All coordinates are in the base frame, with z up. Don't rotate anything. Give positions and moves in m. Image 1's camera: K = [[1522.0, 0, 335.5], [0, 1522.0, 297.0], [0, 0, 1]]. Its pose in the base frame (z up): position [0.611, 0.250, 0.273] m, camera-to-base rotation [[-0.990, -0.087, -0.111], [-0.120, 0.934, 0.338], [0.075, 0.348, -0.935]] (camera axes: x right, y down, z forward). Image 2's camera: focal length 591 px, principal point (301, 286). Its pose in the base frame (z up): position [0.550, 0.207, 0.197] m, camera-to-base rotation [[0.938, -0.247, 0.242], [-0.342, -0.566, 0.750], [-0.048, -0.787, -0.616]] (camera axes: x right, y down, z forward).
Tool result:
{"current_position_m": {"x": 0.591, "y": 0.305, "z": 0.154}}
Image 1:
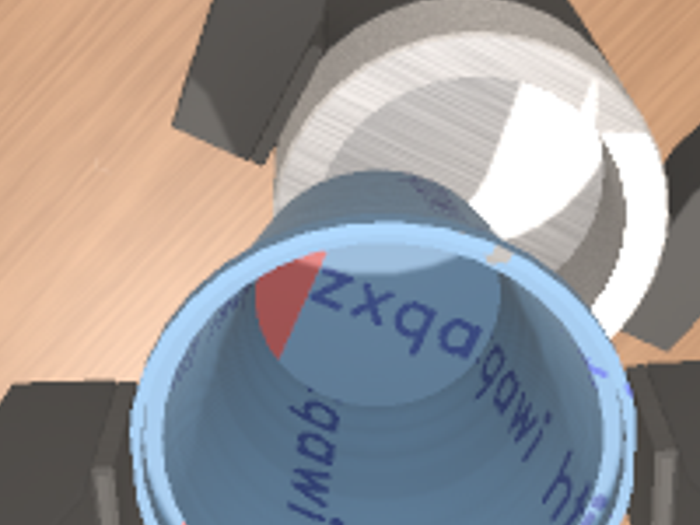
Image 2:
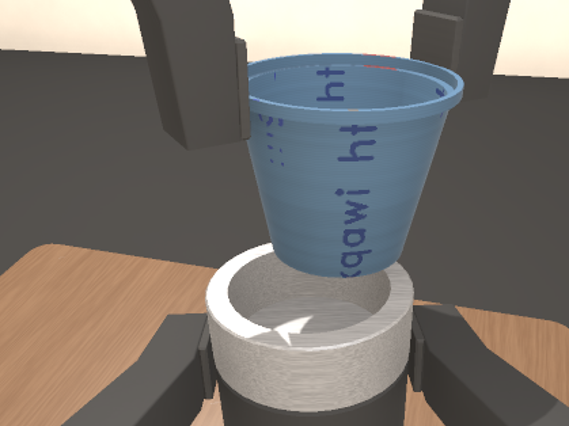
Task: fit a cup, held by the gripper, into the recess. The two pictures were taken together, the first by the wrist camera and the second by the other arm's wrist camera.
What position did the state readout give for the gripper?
{"x": 0.591, "y": 0.305, "z": 0.154}

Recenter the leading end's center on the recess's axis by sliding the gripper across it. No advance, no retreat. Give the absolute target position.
{"x": 0.582, "y": 0.298, "z": 0.155}

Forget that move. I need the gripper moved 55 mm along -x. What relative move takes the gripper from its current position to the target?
{"x": -0.055, "y": 0.000, "z": 0.000}
